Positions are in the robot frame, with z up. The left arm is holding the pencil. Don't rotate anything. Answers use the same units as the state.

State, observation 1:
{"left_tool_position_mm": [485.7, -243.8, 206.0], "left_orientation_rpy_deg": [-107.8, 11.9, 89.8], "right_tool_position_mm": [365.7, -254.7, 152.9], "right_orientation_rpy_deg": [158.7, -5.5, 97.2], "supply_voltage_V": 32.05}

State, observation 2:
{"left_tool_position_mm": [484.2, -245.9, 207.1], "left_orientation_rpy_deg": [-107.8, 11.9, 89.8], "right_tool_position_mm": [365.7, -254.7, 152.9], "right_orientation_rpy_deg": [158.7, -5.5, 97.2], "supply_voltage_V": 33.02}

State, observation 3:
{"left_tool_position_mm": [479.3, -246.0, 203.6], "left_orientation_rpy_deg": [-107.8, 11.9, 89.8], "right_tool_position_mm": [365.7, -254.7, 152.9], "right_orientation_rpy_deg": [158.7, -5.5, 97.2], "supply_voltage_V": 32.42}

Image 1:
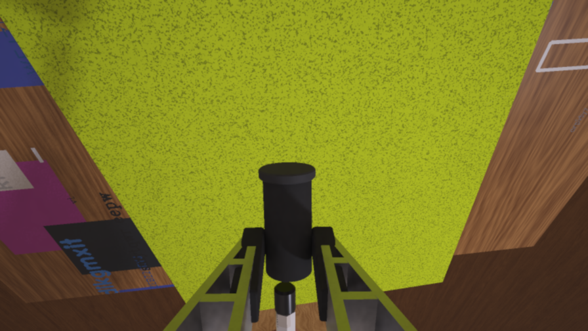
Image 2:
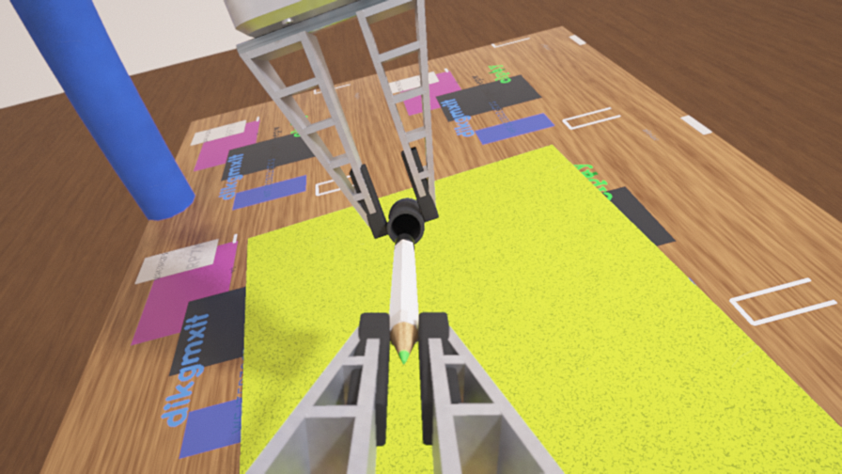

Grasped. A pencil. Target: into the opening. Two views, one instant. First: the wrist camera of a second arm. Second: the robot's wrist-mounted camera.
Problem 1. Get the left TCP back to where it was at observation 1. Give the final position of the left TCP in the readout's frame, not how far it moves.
[485.7, -243.8, 206.0]
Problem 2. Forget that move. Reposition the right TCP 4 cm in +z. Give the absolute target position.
[365.7, -254.7, 192.9]
